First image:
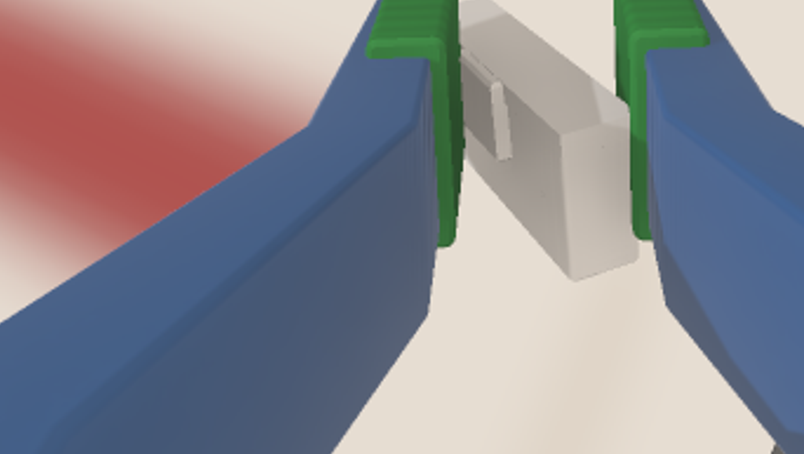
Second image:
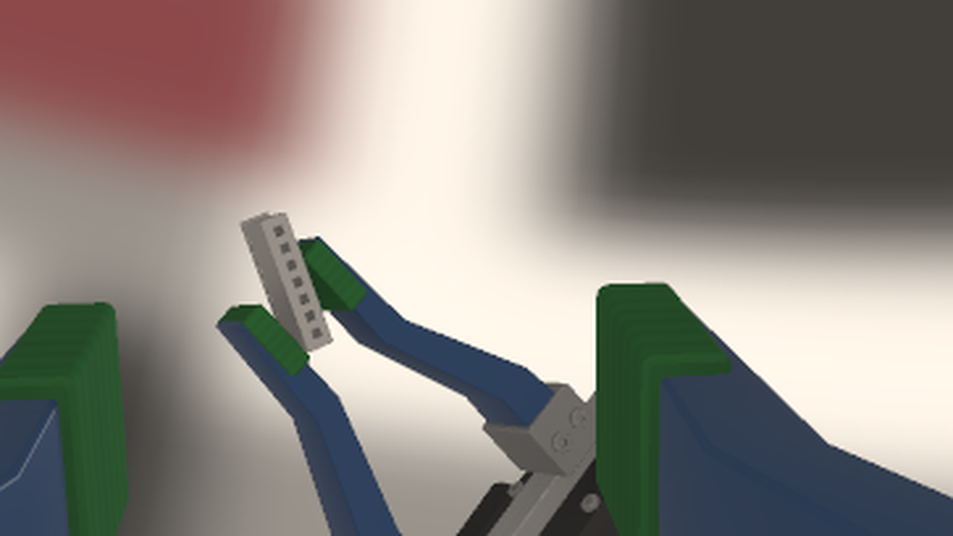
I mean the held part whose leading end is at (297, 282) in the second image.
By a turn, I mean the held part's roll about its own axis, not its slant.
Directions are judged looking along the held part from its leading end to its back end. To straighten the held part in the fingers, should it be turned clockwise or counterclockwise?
Counterclockwise
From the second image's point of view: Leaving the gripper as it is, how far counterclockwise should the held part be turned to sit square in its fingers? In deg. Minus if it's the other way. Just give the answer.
24
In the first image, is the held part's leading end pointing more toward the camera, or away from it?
Away
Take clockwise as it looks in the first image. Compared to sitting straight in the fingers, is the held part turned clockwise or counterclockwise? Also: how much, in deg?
24° counterclockwise
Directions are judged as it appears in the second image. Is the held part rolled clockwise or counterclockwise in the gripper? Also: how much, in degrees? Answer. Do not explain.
24° clockwise
